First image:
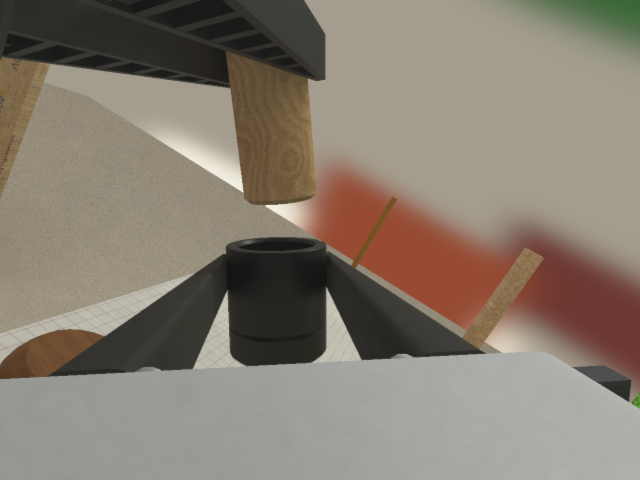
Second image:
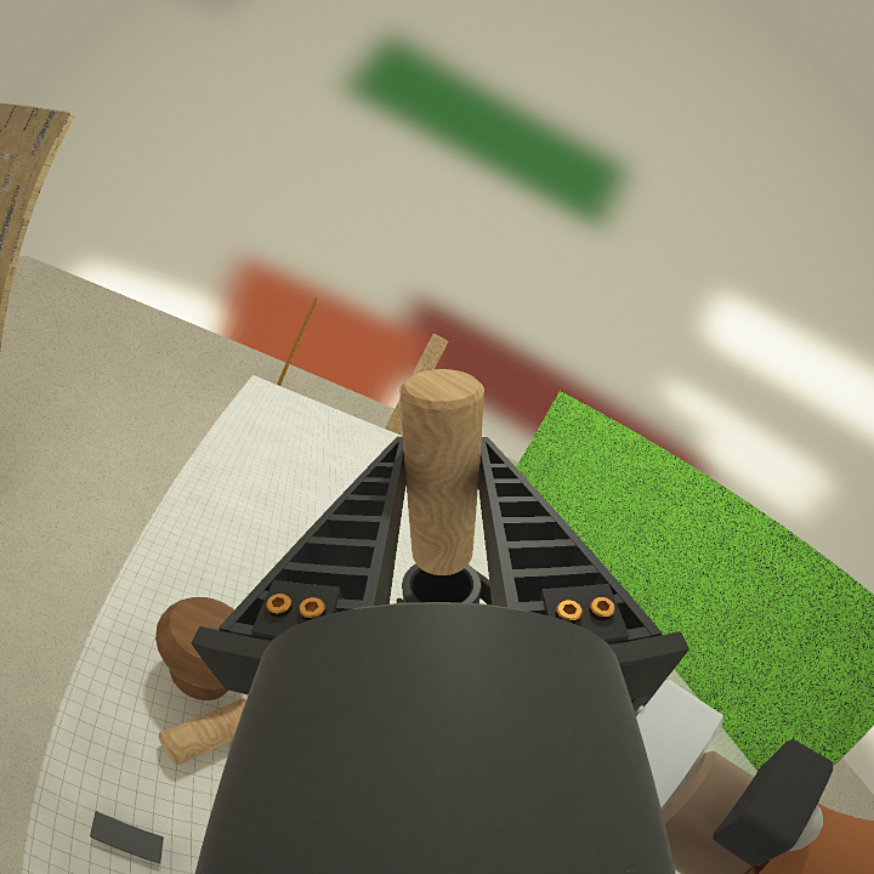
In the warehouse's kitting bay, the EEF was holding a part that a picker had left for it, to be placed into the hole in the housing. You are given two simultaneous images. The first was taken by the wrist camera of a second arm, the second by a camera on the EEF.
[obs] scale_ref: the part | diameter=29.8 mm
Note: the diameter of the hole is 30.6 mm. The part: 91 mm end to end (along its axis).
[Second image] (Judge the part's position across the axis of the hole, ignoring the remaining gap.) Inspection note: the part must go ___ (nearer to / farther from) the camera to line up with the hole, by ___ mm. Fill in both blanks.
Nearer to, 3.4 mm
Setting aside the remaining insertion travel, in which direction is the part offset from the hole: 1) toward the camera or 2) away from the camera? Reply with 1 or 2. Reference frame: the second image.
2
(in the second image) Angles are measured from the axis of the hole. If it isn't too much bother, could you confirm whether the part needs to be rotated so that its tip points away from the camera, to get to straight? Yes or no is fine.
No
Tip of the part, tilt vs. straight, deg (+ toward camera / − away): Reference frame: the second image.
-7°
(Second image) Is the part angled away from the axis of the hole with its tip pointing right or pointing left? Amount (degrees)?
1° right
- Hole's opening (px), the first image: (276, 243)
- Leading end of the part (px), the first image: (281, 199)
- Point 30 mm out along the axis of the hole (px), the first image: (275, 170)
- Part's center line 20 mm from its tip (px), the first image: (276, 149)
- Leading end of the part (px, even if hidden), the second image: (442, 553)
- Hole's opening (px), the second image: (441, 583)
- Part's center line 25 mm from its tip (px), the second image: (442, 518)
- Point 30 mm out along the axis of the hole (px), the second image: (442, 540)
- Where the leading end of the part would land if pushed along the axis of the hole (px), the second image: (442, 578)
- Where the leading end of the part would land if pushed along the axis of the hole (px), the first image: (282, 242)
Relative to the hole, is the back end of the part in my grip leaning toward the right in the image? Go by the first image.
No
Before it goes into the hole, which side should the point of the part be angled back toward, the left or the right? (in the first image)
It should be angled back toward the left.
